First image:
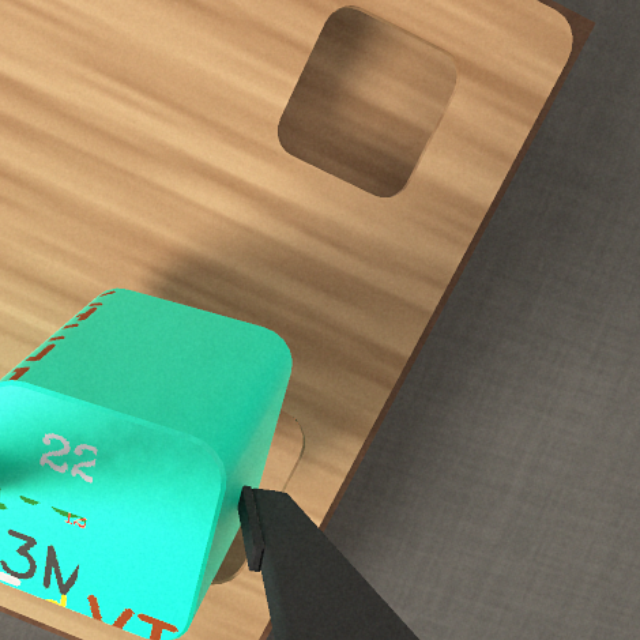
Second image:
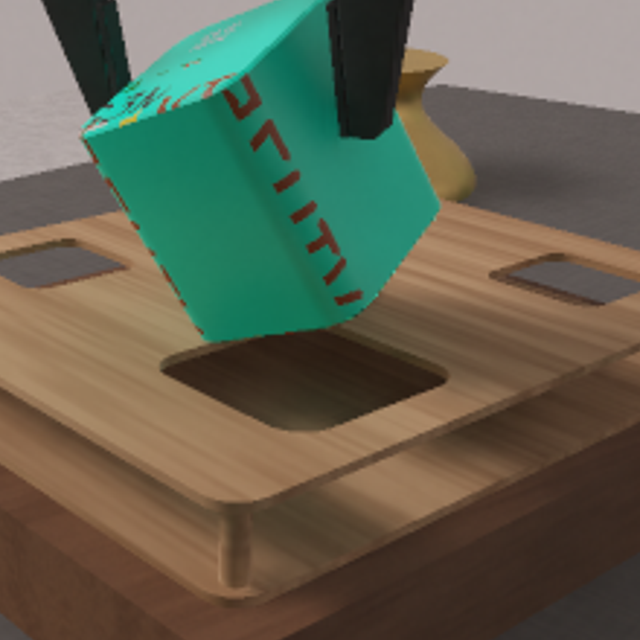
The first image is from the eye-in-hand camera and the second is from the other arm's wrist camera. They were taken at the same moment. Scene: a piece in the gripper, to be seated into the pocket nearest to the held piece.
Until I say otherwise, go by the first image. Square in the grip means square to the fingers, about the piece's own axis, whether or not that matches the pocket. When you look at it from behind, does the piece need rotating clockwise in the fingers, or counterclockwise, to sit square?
counterclockwise
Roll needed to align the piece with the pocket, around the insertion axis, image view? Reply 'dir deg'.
cw 13
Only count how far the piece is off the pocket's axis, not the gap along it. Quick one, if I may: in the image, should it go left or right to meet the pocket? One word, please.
right
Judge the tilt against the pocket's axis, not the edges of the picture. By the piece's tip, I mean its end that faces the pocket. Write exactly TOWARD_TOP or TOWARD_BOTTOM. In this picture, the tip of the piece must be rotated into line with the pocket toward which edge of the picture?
TOWARD_BOTTOM
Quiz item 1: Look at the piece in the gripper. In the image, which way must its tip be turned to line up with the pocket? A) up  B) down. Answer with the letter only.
B
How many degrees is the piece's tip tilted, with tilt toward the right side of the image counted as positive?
24°
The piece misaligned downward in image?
No
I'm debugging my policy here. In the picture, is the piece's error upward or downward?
Upward
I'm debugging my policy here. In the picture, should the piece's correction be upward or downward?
Downward
